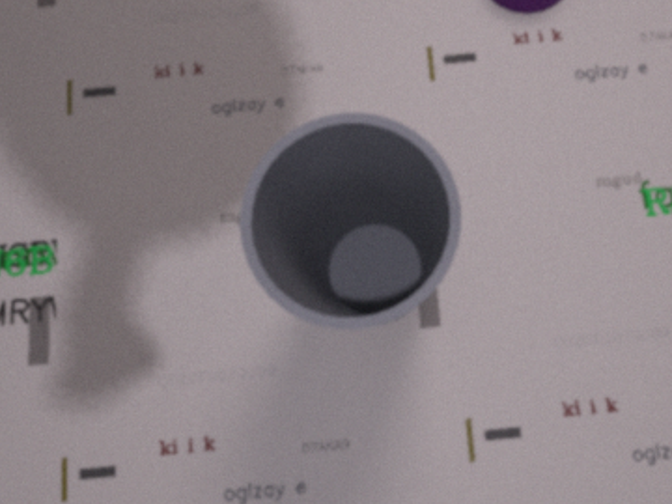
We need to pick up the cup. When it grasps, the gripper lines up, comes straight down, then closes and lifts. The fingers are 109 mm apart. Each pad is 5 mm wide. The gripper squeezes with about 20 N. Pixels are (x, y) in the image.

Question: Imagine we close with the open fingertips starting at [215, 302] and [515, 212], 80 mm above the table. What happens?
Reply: It's held firmly, and lifts cleanly.
